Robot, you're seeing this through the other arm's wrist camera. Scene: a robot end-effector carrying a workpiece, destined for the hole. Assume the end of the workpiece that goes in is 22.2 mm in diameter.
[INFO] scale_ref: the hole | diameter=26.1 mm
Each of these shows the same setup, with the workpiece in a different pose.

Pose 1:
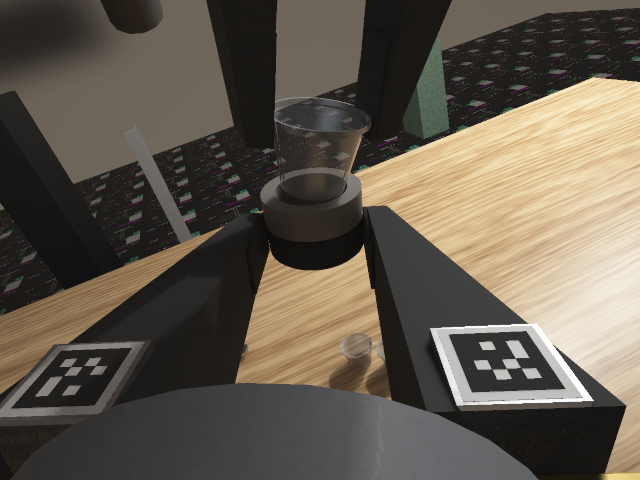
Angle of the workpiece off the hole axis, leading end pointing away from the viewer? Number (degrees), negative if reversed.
2
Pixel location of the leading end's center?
(312, 184)
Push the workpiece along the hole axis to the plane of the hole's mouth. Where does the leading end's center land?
(313, 190)

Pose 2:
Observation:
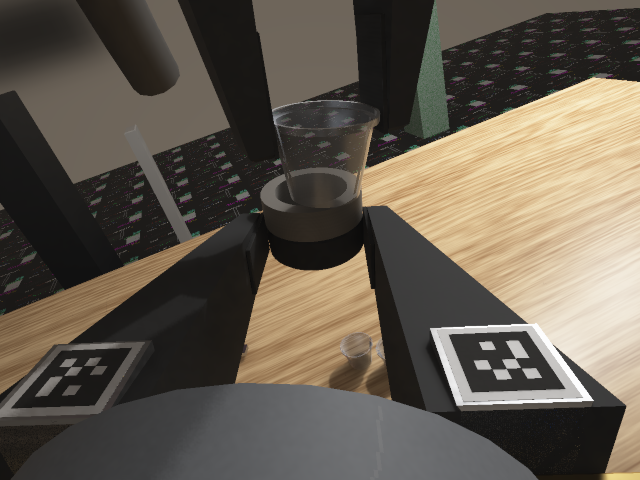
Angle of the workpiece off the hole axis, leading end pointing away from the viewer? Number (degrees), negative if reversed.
-2
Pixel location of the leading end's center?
(324, 192)
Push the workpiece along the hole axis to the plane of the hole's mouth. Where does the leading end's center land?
(326, 204)

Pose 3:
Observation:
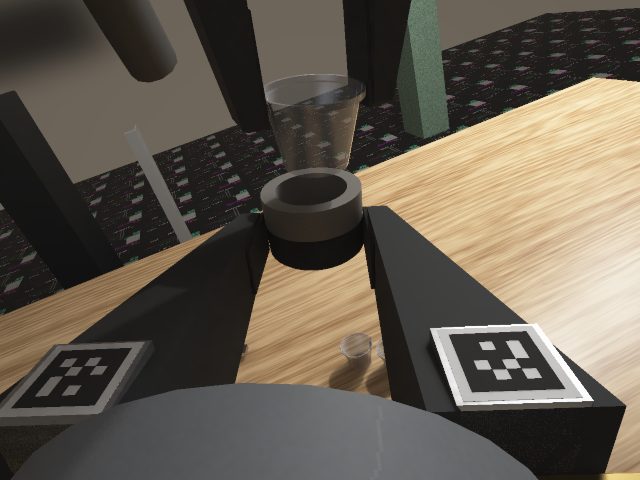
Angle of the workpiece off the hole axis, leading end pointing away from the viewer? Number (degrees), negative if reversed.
4
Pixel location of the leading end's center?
(316, 162)
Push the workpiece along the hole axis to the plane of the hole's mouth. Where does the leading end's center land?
(318, 185)

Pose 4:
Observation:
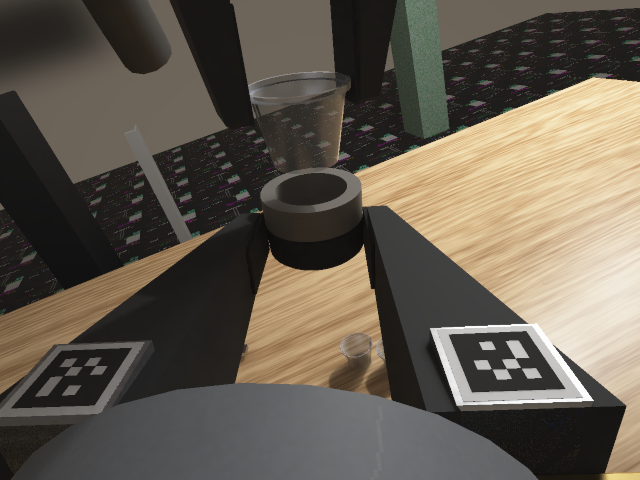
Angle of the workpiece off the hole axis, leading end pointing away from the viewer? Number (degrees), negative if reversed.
0
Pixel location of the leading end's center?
(306, 160)
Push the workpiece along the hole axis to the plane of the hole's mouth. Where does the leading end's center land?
(309, 188)

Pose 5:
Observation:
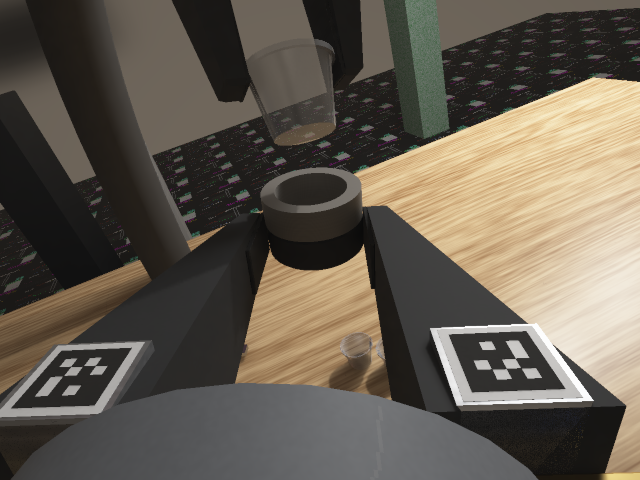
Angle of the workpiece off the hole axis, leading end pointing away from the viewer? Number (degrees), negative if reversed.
-34
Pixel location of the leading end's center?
(305, 134)
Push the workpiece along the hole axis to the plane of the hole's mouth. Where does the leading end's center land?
(310, 179)

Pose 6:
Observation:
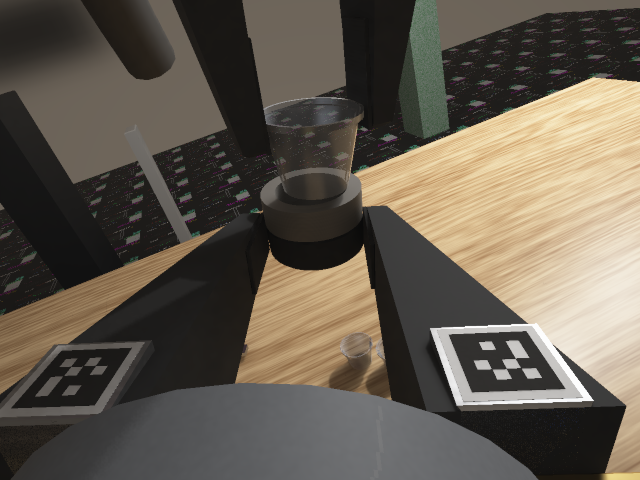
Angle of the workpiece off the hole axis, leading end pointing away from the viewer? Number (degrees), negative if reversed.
-1
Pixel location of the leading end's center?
(316, 185)
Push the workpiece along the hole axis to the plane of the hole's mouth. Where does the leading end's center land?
(316, 193)
